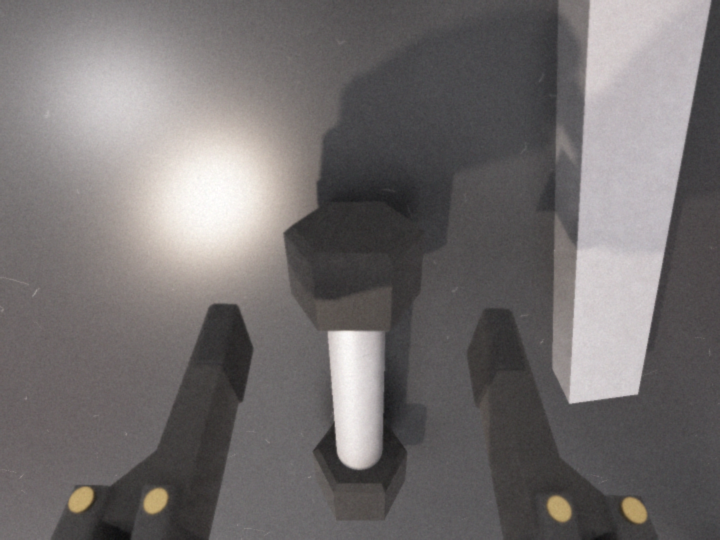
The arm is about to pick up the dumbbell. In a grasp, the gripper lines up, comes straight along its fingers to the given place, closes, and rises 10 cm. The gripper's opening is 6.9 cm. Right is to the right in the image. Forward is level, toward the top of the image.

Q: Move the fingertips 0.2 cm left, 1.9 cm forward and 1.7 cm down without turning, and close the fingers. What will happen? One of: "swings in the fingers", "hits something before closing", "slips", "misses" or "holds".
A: slips

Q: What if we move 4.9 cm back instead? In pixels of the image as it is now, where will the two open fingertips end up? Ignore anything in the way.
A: (267, 428) and (453, 432)

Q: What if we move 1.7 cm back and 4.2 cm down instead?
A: (277, 290) and (445, 293)

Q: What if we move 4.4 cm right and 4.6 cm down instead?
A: (385, 250) and (561, 253)

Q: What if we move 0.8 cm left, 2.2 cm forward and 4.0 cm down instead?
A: (242, 206) and (437, 209)
